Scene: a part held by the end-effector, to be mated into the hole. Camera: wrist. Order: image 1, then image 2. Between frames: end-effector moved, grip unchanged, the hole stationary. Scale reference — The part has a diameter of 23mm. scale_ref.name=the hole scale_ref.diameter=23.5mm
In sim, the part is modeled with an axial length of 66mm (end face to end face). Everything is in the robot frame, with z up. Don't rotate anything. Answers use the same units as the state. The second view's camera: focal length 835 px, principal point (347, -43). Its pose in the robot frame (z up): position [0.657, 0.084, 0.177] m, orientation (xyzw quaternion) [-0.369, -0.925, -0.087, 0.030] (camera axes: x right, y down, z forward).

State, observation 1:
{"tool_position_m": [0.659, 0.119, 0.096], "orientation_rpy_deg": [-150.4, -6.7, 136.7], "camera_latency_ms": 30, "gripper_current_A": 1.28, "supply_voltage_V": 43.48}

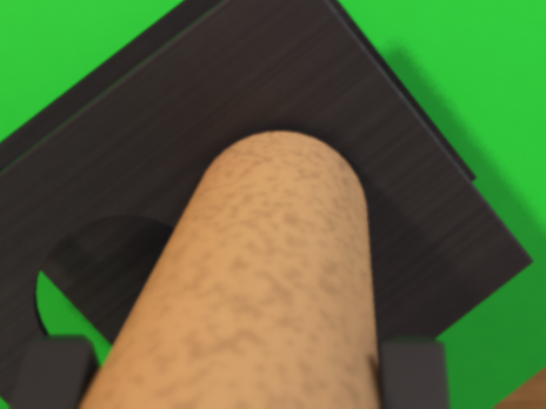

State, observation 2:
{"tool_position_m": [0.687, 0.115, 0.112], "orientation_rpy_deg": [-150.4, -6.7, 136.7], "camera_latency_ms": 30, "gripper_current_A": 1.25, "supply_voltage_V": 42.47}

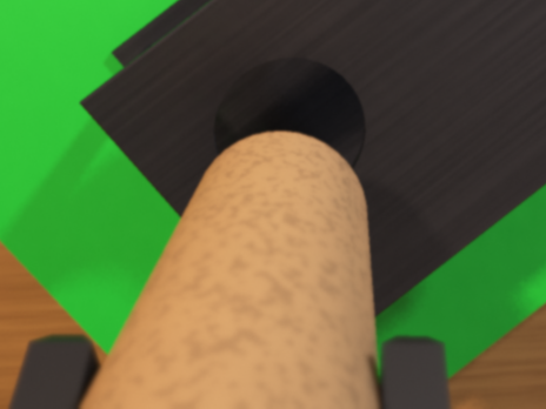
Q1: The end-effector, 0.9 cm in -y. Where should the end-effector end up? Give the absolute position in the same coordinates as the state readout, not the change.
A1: [0.687, 0.106, 0.112]
